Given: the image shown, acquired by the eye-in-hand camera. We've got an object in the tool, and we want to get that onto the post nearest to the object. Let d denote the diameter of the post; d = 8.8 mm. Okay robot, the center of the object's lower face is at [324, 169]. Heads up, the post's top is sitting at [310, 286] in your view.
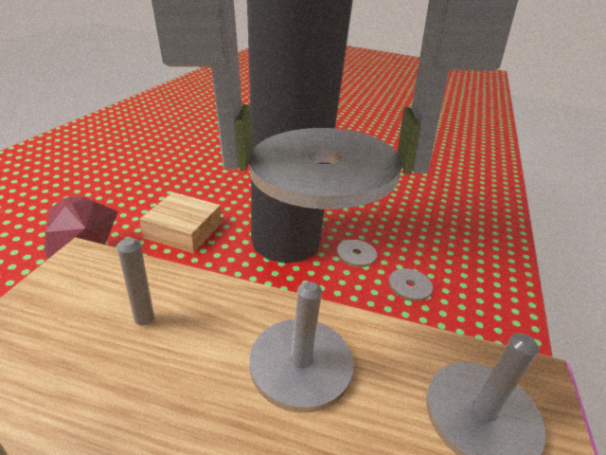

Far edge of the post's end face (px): [311, 281]
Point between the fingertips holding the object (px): [324, 162]
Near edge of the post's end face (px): [309, 291]
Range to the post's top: 14.7 cm
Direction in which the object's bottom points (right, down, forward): [0.00, 0.82, 0.58]
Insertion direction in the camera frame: [-0.08, 0.81, 0.58]
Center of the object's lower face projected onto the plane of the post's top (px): [310, 286]
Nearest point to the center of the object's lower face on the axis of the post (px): [324, 169]
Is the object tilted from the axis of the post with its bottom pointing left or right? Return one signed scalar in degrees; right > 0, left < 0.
4
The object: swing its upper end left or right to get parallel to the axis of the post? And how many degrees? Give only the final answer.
4° right
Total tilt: 4°
